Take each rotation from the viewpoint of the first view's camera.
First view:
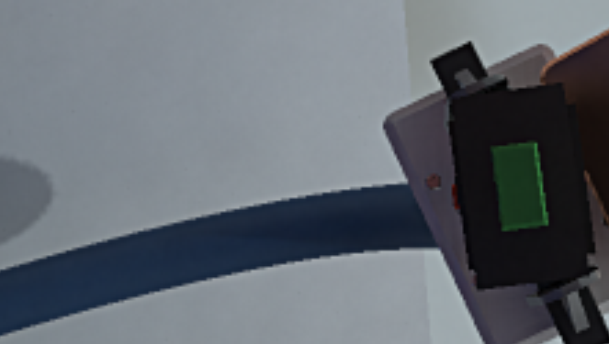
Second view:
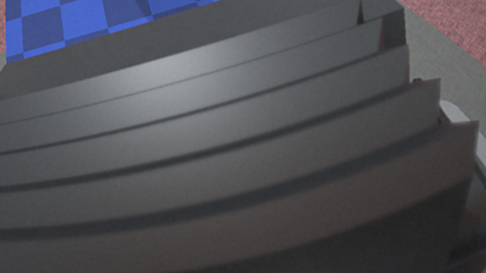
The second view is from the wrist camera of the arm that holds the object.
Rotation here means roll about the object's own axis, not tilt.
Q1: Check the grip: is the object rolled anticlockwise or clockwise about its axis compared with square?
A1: clockwise
